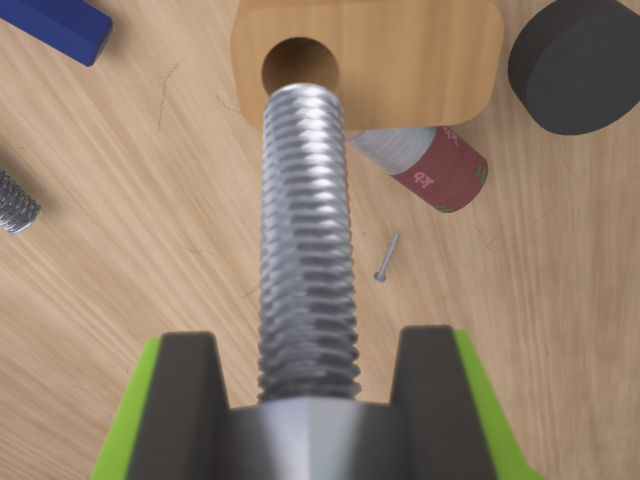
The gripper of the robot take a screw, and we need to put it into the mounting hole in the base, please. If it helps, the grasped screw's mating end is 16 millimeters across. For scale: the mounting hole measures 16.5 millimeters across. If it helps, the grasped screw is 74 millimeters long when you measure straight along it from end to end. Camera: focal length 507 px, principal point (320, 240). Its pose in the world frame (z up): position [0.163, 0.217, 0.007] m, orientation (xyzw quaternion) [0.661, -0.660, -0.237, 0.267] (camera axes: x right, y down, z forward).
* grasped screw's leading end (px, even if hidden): (303, 110)
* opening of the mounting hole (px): (300, 76)
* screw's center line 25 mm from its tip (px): (305, 219)
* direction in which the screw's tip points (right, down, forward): [-0.03, -0.88, 0.47]

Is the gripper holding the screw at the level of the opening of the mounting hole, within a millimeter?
no
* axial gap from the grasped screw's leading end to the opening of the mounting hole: 10.4 mm
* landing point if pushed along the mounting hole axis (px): (302, 87)

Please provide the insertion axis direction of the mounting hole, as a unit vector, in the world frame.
[0.00, 0.00, -1.00]

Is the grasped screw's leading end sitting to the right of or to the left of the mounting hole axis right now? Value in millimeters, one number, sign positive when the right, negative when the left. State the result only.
0.4

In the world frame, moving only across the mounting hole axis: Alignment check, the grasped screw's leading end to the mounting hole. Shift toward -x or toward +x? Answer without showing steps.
+x

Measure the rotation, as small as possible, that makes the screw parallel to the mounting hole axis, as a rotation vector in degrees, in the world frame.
[0, 20, 0]

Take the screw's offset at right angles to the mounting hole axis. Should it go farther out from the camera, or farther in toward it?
Farther in toward the camera, 2.5 mm.

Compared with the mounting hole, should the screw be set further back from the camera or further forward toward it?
Further forward

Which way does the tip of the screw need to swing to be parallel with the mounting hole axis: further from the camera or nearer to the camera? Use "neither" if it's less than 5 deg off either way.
further

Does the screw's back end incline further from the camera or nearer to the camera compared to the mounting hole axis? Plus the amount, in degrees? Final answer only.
20 deg further
